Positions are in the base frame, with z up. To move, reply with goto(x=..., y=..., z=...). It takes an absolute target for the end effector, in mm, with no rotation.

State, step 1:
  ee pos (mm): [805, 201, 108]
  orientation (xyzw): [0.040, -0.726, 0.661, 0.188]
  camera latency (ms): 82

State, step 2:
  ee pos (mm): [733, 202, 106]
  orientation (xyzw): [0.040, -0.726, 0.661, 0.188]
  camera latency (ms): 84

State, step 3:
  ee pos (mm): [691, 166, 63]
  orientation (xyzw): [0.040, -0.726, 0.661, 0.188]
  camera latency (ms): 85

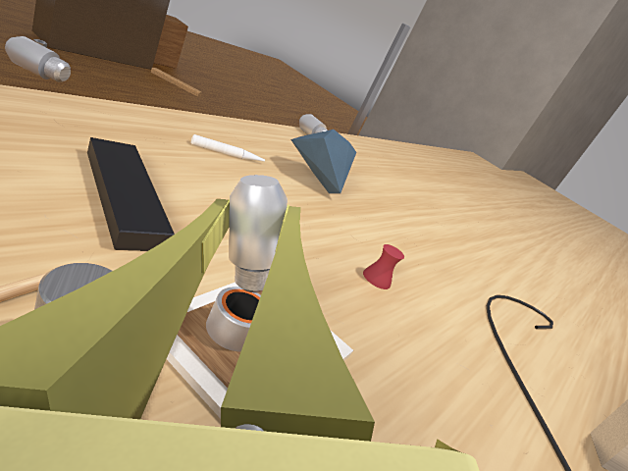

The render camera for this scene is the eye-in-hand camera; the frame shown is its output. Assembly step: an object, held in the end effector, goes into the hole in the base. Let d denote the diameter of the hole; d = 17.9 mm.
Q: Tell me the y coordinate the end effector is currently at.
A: 166 mm
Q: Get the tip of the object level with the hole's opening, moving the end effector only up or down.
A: goto(x=691, y=166, z=53)
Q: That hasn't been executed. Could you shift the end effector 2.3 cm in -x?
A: goto(x=668, y=166, z=63)
